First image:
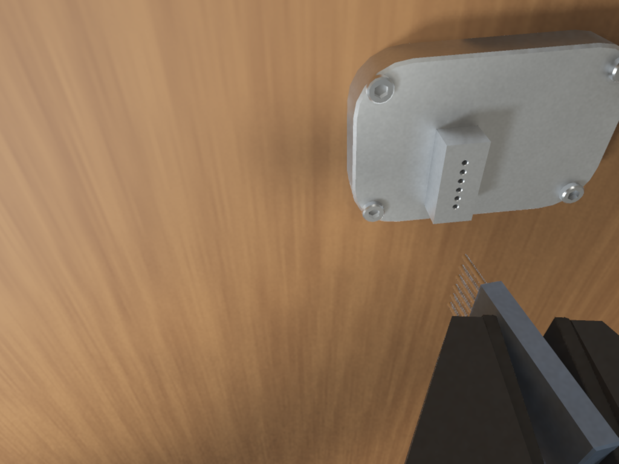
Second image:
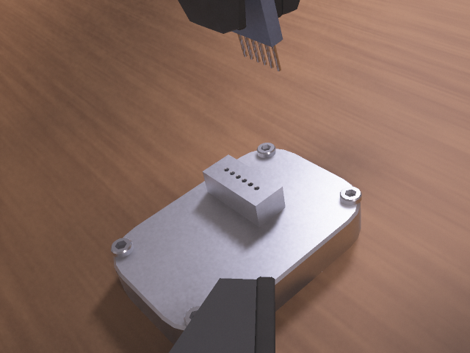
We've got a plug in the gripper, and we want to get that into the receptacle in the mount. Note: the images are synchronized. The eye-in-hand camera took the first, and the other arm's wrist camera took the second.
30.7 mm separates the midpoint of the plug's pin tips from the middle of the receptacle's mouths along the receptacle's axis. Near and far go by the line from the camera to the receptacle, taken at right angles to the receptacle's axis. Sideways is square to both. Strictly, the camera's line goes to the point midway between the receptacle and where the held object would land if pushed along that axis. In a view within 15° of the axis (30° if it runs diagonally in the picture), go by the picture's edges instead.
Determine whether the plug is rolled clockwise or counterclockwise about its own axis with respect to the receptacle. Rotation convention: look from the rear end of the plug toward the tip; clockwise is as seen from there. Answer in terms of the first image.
clockwise
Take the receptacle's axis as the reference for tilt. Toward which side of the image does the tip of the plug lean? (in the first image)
Left
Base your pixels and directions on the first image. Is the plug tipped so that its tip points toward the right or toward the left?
Its tip points toward the left.
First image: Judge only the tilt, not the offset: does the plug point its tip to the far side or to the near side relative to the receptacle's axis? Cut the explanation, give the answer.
near side
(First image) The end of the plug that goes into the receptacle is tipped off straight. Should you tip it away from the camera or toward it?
away
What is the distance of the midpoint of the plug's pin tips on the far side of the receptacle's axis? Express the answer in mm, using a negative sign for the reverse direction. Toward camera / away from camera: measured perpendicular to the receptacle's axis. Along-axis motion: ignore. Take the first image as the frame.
-7.1
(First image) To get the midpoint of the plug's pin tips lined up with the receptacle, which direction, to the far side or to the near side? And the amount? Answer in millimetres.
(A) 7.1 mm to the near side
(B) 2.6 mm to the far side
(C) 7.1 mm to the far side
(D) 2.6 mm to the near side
C
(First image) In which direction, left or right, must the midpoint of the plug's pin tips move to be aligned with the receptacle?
right
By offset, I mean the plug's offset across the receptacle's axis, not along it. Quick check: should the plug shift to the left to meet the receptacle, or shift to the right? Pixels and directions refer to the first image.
It should shift to the right.
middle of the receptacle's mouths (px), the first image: (460, 185)
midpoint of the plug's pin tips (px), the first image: (456, 281)
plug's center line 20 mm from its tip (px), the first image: (519, 379)
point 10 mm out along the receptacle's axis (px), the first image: (475, 211)
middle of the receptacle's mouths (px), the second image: (241, 178)
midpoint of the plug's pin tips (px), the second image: (262, 62)
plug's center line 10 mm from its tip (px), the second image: (252, 27)
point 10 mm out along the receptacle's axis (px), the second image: (235, 149)
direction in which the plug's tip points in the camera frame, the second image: [0.26, 0.69, 0.68]
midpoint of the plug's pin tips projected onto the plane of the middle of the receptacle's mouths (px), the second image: (275, 159)
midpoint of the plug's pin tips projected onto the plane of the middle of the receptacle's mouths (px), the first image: (412, 184)
